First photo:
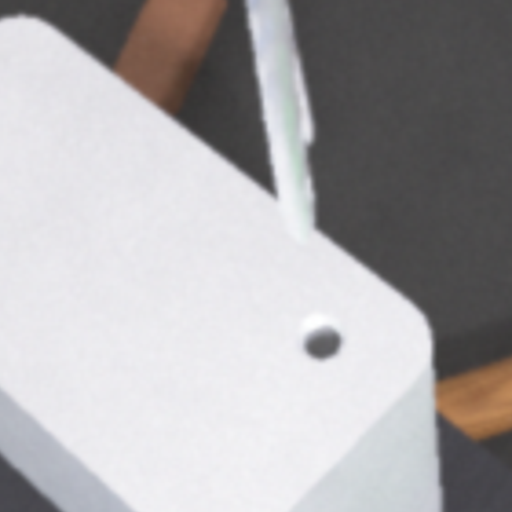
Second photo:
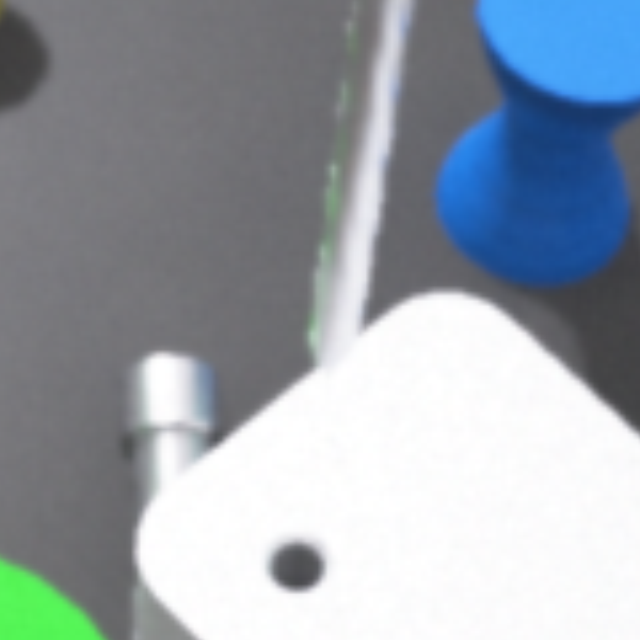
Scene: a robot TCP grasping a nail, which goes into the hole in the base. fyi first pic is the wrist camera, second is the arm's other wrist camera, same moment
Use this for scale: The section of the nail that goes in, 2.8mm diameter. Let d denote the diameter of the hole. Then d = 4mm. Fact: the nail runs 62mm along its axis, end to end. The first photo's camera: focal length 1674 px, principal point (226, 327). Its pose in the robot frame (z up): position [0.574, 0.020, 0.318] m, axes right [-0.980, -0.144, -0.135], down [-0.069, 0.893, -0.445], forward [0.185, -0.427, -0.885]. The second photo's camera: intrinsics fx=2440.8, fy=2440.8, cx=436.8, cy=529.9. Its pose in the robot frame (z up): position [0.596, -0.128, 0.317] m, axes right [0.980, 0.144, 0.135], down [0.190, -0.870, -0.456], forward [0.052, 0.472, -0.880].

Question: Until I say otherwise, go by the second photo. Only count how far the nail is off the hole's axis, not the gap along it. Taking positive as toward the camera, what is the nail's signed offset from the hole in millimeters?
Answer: -1.6 mm
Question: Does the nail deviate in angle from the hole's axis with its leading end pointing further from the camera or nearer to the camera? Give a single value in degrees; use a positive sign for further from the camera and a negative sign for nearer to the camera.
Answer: 1
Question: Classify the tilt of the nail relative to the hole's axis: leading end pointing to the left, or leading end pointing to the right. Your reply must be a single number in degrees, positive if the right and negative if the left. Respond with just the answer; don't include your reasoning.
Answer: 1
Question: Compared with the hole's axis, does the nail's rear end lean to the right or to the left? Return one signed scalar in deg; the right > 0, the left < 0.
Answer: -1
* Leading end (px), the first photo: (302, 244)
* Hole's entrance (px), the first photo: (321, 339)
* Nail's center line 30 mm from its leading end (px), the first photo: (272, 35)
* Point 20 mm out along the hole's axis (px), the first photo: (302, 241)
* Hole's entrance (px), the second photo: (298, 563)
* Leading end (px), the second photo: (327, 377)
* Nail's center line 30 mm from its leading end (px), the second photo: (371, 80)
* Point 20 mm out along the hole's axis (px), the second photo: (325, 419)
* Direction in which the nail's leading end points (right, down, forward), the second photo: [-0.11, 0.44, 0.89]
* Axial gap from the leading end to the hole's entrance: 22.4 mm
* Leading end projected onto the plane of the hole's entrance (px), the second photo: (296, 542)
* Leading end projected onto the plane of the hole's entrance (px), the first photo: (323, 353)
